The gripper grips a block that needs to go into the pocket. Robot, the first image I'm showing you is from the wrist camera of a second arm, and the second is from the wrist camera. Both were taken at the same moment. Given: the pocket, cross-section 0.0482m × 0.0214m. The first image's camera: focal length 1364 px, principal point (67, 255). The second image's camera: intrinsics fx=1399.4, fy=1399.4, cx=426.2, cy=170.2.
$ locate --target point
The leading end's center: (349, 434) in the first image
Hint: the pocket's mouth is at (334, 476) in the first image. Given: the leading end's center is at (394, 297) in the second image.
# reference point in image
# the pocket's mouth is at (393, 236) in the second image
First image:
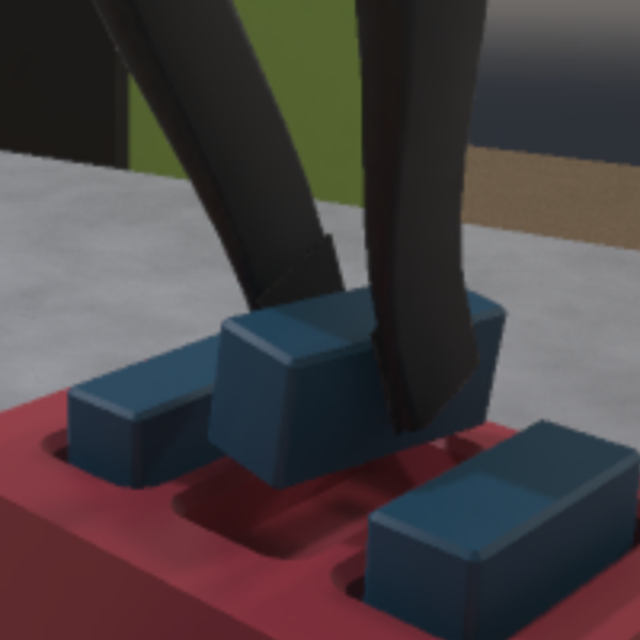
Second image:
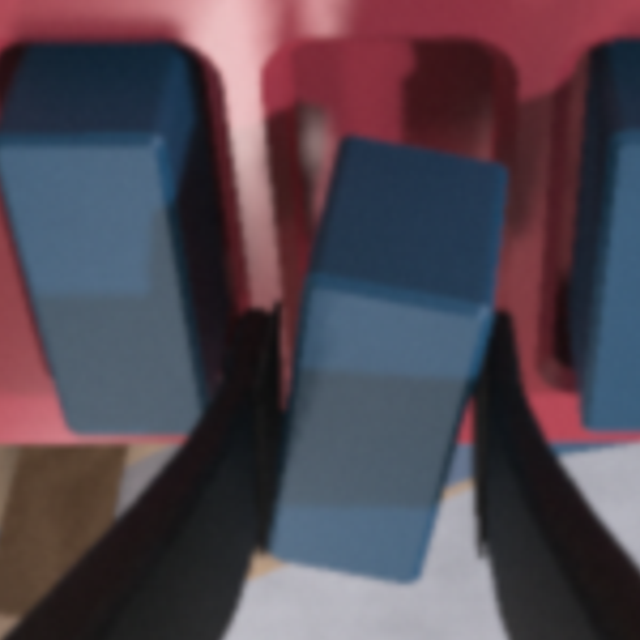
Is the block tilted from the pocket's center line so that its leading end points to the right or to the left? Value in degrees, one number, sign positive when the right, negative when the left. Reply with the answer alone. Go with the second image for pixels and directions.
6

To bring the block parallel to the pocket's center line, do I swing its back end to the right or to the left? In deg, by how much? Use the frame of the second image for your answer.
6 degrees right

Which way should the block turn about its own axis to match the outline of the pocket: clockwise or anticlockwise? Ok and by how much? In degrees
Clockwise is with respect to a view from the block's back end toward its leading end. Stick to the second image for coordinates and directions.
9 degrees anticlockwise

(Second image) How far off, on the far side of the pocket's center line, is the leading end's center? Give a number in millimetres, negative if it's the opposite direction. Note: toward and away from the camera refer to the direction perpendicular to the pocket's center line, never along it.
3.3

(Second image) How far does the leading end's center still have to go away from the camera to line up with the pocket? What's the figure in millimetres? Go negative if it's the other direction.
-3.3

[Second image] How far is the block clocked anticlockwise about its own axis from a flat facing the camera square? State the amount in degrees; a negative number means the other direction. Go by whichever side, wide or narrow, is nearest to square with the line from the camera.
-1

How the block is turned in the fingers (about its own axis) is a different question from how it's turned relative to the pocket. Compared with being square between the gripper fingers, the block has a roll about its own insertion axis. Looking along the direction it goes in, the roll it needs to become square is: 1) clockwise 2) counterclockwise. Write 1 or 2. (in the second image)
2

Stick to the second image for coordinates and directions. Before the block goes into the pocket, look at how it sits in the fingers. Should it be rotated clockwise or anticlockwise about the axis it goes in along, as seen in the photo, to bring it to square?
It should be rotated anticlockwise.
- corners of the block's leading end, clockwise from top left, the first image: (211, 443), (410, 386), (480, 426), (277, 491)
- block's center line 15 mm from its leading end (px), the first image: (363, 345)
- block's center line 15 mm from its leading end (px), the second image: (374, 407)
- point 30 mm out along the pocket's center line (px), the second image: (387, 463)
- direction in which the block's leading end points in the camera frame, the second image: [0.11, -0.65, 0.75]
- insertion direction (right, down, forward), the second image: [0.00, -0.65, 0.76]
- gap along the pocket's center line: 5.9 mm
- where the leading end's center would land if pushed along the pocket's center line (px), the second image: (395, 258)
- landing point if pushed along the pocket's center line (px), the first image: (347, 470)
